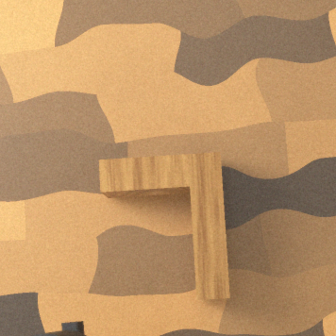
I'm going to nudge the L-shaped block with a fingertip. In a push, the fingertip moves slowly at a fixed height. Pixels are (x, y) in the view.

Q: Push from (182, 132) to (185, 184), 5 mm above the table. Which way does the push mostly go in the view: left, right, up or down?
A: down

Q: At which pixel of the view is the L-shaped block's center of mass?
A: (185, 208)

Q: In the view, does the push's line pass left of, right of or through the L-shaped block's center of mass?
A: Through it

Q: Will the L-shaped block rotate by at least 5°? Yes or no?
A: No
